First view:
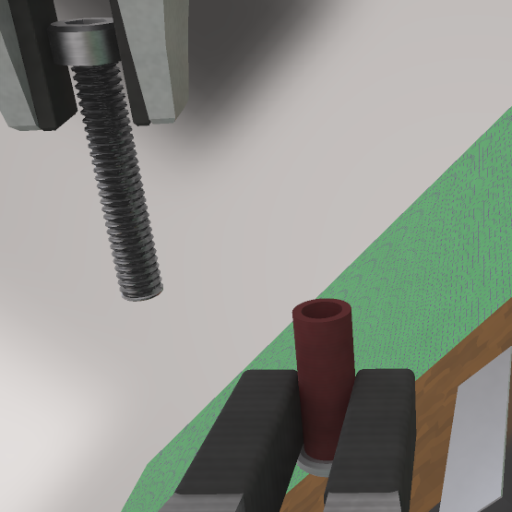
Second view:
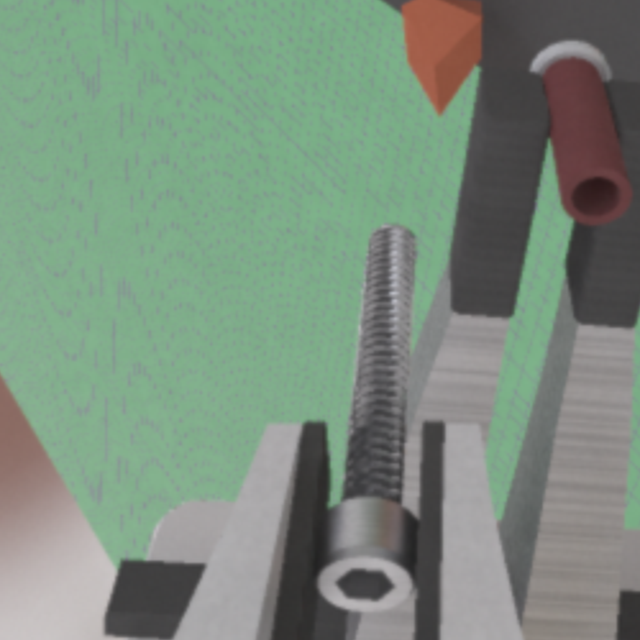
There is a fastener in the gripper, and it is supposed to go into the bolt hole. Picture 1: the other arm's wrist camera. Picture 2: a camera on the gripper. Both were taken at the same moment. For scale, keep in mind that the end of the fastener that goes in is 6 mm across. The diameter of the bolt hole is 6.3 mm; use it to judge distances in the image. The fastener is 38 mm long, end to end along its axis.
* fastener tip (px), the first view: [142, 293]
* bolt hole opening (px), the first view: [321, 309]
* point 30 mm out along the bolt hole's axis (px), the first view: [307, 116]
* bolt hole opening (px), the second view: [596, 196]
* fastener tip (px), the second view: [392, 240]
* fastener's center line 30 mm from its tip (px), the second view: [372, 488]
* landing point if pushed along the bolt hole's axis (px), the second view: [394, 210]
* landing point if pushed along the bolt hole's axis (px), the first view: [147, 325]
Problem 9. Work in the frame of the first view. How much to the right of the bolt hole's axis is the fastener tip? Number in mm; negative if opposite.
-25
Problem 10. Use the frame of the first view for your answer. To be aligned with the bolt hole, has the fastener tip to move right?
yes
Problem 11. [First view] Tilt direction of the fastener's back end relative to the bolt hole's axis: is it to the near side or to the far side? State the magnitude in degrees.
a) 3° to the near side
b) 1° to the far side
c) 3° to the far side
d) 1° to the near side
a
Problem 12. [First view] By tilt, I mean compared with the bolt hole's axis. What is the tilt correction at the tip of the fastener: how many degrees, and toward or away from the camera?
3° toward the camera
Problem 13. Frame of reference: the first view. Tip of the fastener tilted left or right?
Right
